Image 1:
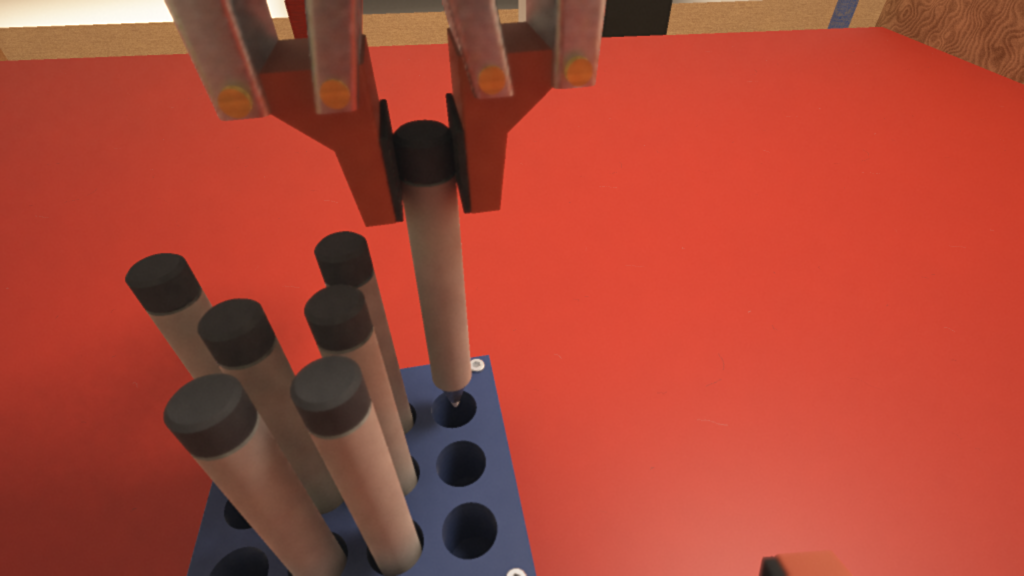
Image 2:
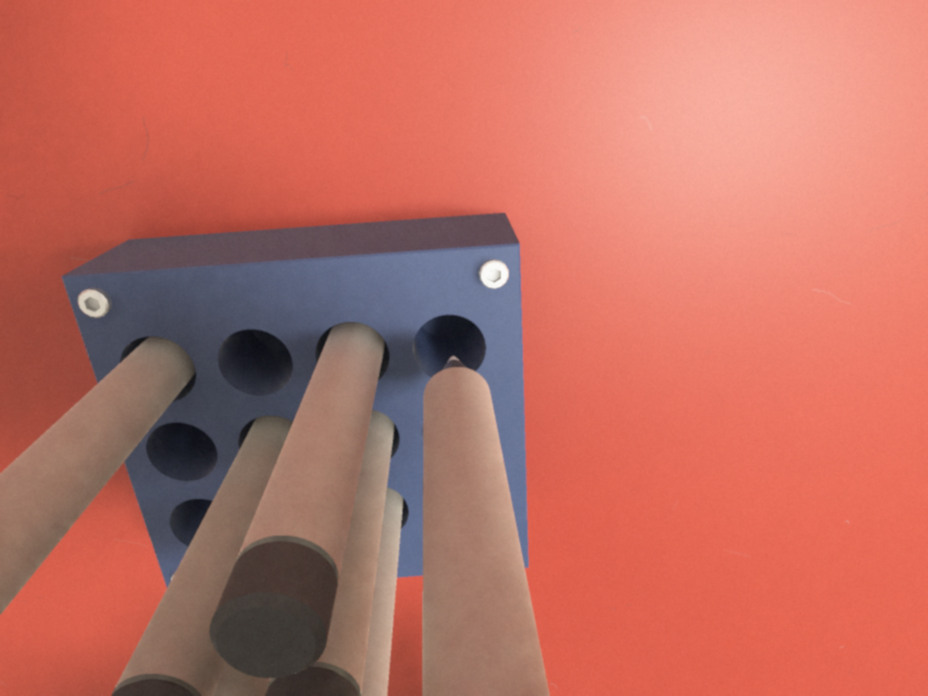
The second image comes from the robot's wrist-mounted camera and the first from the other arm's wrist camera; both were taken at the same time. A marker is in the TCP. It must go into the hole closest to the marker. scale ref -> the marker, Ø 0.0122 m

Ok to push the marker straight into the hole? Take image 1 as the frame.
Yes. It's lined up and straight, so slide it straight in.
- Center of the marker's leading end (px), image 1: (455, 405)
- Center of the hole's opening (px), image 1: (454, 408)
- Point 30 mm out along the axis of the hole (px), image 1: (444, 349)
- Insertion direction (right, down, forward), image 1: [0.02, 0.75, 0.66]
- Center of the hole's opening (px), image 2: (449, 348)
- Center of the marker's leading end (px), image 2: (453, 358)
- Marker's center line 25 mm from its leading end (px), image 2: (459, 422)
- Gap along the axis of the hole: 2.8 mm
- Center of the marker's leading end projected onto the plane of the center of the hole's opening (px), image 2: (453, 353)
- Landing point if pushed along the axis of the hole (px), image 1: (456, 410)
